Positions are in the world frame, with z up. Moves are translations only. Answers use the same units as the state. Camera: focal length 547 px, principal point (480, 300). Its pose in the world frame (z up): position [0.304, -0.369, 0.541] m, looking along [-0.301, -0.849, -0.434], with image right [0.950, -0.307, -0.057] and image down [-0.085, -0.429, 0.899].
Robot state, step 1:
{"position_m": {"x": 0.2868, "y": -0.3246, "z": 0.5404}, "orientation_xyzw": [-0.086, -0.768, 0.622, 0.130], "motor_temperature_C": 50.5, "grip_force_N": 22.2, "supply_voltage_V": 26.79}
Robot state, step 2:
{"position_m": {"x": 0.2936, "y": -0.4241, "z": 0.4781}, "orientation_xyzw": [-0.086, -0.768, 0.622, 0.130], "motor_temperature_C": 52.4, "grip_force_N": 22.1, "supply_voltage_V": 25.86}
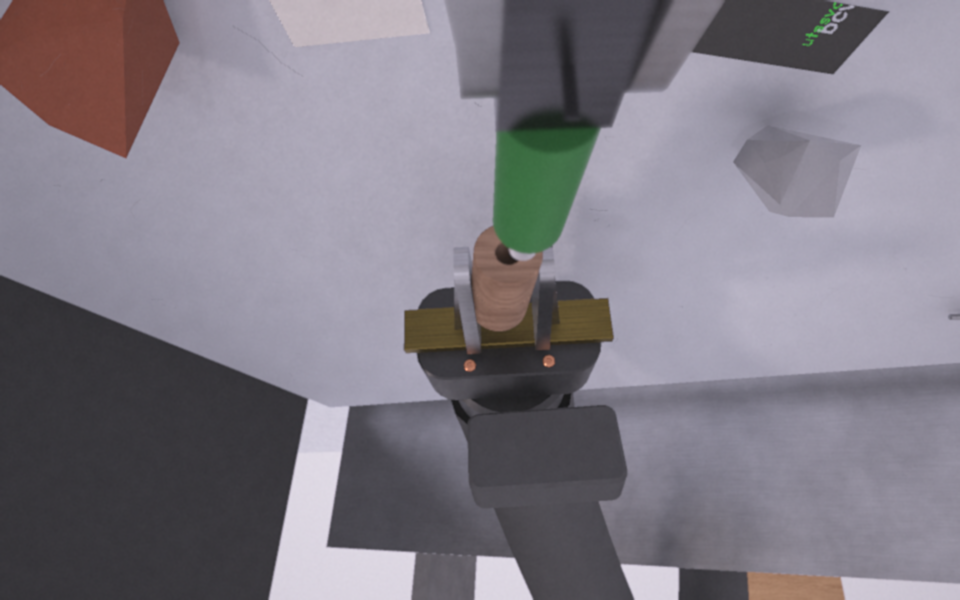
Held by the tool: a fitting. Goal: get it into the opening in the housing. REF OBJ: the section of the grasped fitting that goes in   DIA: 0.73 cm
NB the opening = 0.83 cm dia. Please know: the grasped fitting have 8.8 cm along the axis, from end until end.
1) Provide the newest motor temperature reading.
52.4 C
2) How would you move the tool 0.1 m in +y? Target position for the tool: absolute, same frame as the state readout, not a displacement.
{"x": 0.2936, "y": -0.3241, "z": 0.4781}
